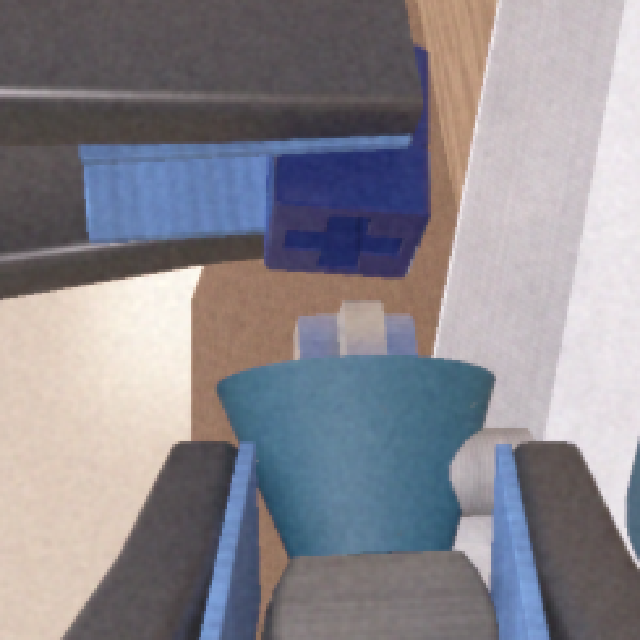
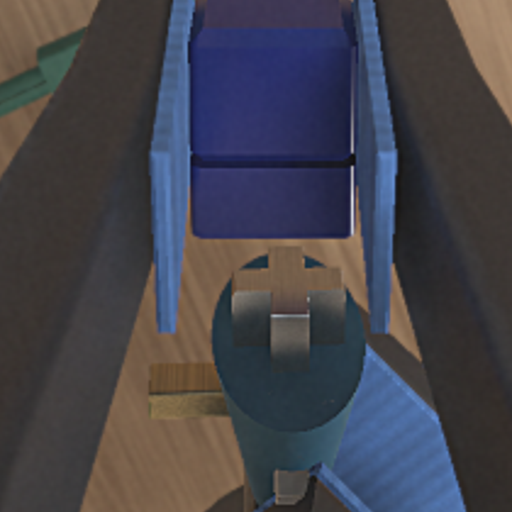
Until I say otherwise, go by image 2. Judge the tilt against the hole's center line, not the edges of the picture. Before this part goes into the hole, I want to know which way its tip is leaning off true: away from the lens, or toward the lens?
Toward the lens
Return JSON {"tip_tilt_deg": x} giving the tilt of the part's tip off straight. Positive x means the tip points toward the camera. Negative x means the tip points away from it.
{"tip_tilt_deg": 5}
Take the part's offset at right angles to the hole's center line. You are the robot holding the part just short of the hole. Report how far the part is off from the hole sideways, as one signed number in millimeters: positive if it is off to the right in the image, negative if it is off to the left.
+1.8 mm
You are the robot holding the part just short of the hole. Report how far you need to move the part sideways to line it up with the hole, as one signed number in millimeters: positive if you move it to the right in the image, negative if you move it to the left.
-1.8 mm
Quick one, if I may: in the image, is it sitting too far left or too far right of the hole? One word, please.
right
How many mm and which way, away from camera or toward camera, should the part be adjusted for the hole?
1.0 mm toward the camera.
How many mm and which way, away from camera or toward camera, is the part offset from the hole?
1.0 mm away from the camera.
